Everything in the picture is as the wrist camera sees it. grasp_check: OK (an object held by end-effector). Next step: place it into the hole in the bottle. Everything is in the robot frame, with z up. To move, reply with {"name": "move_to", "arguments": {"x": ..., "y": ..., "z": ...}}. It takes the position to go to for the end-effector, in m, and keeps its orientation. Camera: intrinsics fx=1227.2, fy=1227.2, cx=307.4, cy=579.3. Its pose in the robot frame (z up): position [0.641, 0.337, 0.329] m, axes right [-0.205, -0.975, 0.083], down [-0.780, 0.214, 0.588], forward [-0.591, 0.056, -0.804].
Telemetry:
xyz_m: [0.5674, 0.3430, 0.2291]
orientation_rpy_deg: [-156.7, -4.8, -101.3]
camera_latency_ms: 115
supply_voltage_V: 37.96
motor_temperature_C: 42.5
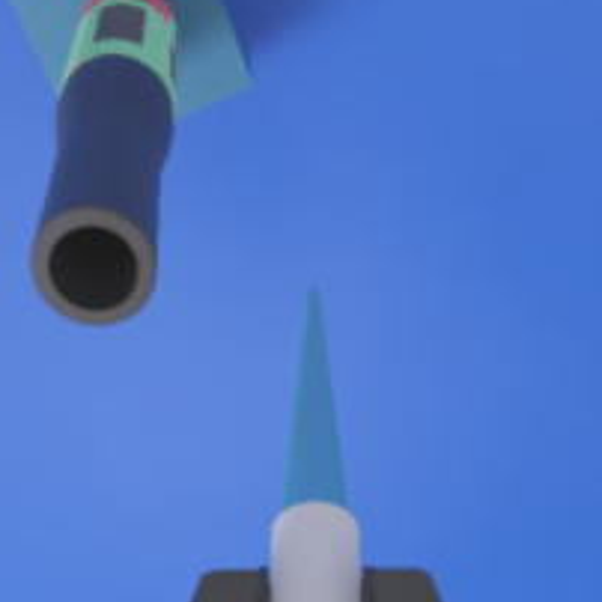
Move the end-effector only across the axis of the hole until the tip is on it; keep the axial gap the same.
{"name": "move_to", "arguments": {"x": 0.5729, "y": 0.3712, "z": 0.2291}}
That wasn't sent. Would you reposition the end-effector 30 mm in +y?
{"name": "move_to", "arguments": {"x": 0.5674, "y": 0.3730, "z": 0.2291}}
